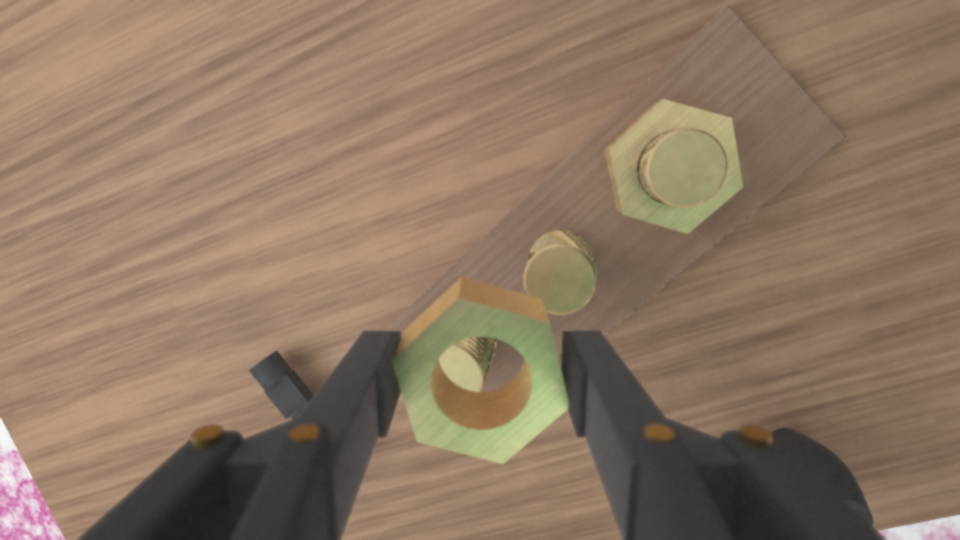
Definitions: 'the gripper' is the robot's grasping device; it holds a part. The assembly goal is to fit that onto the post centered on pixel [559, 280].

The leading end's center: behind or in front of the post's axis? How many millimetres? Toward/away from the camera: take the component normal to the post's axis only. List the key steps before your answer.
Leading end at (481, 351), post at (559, 280)
Gap along the axis ≈ 29.0 mm
Pushed straight on, it lands at (494, 321)
Its miss has a component of 55.6 px away from the viewer
Scale that way ≈ 2.97 px/mm
Offset = 55.6 / 2.97 = 18.7 mm
=> behind, 18.7 mm

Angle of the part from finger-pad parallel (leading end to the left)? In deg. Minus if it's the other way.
0

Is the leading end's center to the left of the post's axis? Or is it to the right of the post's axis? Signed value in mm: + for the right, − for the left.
-17.2

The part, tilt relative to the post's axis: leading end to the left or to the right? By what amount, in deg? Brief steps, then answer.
Leading end at (481, 351)
20 mm back along its center line: (481, 383)
If it were straight, that would be at (469, 381)
The difference has a component of 12.5 px to the right
At about 4.16 px/mm, that's 12.5 / 4.16 = 3.0 mm
Its rear end leans asin(3.0 / 20) = 9° that way, so its leading end points to the left
=> left, 9°
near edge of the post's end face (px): (568, 247)
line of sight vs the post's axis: 13°
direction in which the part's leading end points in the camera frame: [0.00, -0.23, 0.97]
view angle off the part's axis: 22°
